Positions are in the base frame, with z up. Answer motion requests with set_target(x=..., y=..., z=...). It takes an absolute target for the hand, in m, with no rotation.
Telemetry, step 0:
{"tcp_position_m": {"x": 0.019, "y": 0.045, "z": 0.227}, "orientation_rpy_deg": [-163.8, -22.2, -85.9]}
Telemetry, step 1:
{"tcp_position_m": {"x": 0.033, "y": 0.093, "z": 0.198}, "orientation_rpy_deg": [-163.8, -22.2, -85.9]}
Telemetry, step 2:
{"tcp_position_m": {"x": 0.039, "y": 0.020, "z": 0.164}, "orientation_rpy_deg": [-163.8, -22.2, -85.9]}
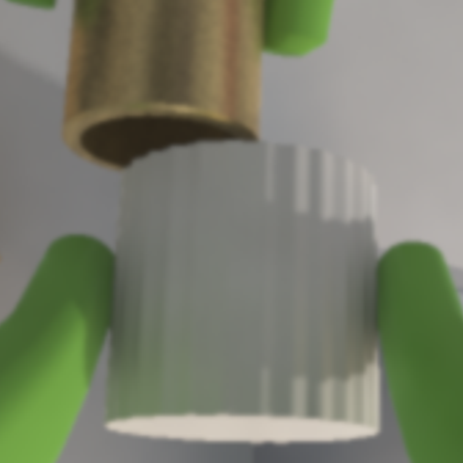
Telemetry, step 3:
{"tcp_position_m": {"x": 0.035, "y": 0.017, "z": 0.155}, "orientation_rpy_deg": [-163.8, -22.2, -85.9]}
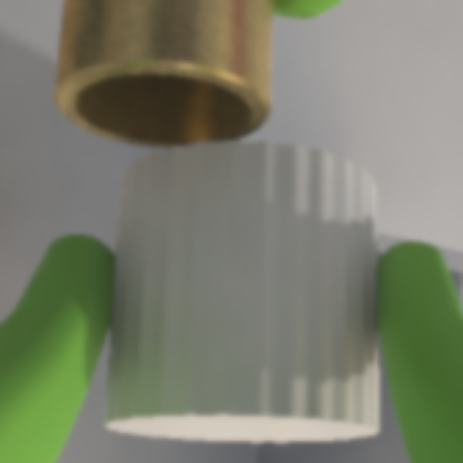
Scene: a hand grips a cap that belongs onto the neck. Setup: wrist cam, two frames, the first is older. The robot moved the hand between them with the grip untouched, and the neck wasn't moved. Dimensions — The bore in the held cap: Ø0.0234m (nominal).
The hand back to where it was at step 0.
set_target(x=0.019, y=0.045, z=0.227)
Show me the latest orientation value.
[-163.8, -22.2, -85.9]
